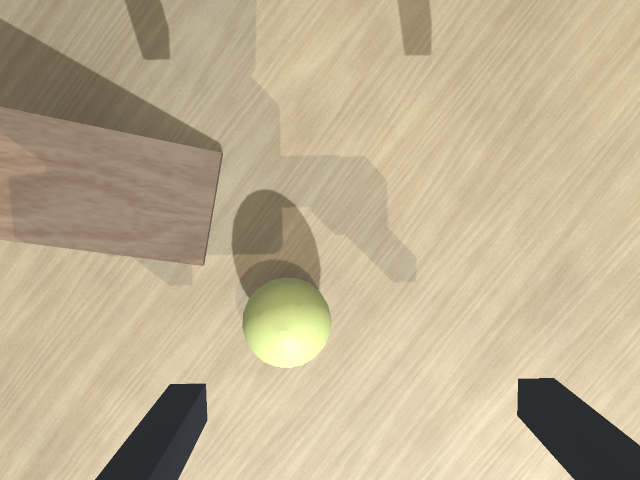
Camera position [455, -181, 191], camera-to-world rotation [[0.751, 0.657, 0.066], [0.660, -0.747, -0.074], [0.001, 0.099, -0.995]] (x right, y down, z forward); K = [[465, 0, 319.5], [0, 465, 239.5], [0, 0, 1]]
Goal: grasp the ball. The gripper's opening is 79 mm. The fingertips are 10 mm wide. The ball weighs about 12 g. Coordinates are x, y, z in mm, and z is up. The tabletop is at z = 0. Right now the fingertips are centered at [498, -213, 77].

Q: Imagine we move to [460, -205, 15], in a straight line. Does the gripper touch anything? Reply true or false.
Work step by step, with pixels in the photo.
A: Path of the gripper's tip: [361, 397] to [286, 247]
Height above the table: 77 mm to 15 mm
Nothing is in the way.
Answer: false

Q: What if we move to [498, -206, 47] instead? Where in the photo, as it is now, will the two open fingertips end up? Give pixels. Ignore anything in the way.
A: [243, 343] and [492, 340]

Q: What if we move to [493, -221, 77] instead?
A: [173, 412] and [481, 407]

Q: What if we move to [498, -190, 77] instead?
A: [265, 335] and [578, 330]

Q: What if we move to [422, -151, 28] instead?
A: [188, 62] and [421, 59]

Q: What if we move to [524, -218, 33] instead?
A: [285, 403] and [509, 400]

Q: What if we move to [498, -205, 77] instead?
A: [228, 377] and [538, 372]

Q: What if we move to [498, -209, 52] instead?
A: [235, 355] and [492, 351]
